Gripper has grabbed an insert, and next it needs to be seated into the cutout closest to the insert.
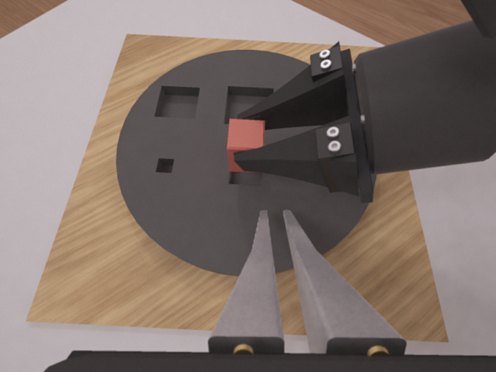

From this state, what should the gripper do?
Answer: It's lined up and straight, so guide it straight in.
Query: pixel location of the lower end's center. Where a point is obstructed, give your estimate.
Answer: [245, 159]
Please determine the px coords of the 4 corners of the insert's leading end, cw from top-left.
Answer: [232, 146], [259, 147], [259, 172], [230, 170]
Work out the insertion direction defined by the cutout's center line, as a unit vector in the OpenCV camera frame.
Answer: [-0.02, 0.39, 0.92]
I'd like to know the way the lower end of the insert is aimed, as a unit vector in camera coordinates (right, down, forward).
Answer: [-0.02, 0.39, 0.92]
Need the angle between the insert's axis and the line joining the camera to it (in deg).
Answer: 29°
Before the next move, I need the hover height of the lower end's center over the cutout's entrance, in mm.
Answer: 19.2 mm
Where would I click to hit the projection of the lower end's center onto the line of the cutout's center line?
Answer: [246, 158]
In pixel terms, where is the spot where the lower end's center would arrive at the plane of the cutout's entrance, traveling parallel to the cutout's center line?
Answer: [245, 170]
